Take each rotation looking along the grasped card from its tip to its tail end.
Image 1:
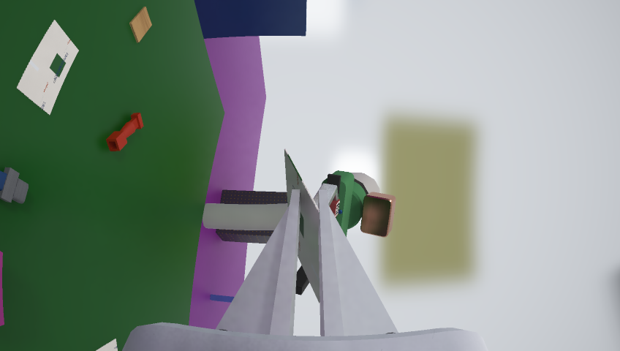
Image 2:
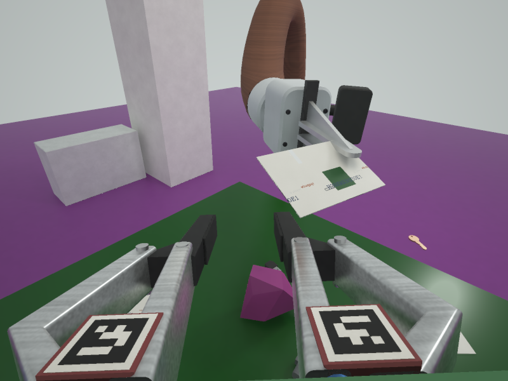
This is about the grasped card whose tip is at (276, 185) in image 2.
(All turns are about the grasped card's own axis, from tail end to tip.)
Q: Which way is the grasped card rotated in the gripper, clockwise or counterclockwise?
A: Clockwise
